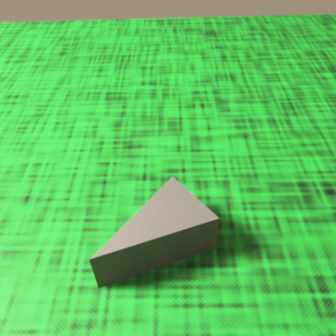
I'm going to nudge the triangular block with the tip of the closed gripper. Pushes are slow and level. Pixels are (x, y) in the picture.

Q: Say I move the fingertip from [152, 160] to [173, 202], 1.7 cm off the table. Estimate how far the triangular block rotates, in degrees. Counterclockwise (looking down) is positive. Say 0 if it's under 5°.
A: -23
